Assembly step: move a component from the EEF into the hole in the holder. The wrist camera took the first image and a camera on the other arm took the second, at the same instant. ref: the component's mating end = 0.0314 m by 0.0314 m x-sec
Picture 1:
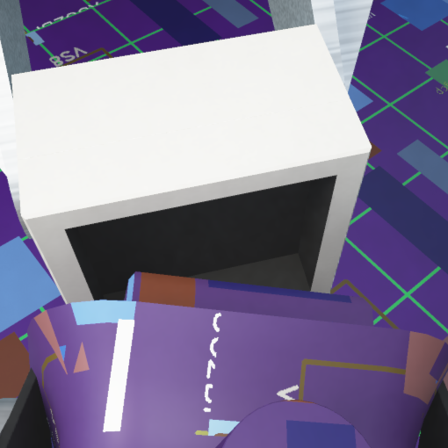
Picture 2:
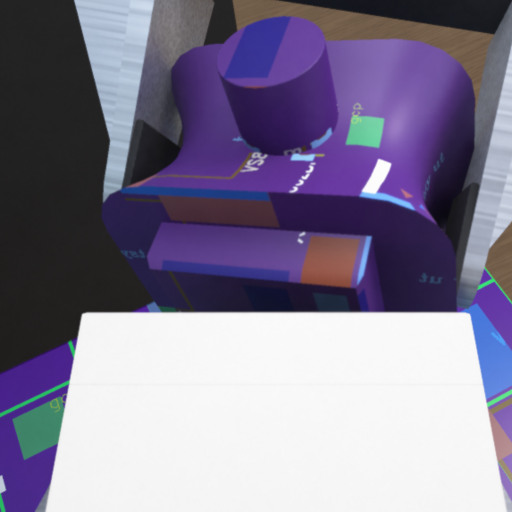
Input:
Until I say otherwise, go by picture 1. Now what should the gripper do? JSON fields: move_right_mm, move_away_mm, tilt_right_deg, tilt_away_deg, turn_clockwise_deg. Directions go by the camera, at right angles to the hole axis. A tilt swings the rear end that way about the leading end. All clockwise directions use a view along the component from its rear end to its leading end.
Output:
{"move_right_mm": -0.5, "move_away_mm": -2.1, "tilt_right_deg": 14, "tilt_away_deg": 1, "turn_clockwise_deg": -13}
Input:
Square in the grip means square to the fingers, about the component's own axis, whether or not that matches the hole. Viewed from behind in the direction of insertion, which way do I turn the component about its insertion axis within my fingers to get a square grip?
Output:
Anticlockwise
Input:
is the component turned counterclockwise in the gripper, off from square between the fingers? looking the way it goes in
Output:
no
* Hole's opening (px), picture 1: [208, 265]
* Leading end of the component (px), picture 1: [227, 327]
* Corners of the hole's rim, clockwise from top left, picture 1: [64, 229], [337, 174], [310, 291], [108, 336]
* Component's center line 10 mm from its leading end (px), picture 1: [225, 396]
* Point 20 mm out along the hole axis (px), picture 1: [240, 395]
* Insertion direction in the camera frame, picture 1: [-0.23, -0.80, 0.55]
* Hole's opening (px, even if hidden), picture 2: [276, 386]
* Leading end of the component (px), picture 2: [271, 333]
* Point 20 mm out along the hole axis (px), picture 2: [276, 267]
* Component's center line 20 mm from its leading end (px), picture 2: [301, 229]
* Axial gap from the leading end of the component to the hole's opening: 9.5 mm
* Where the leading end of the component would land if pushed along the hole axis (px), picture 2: [271, 392]
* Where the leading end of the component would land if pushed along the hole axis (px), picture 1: [213, 270]
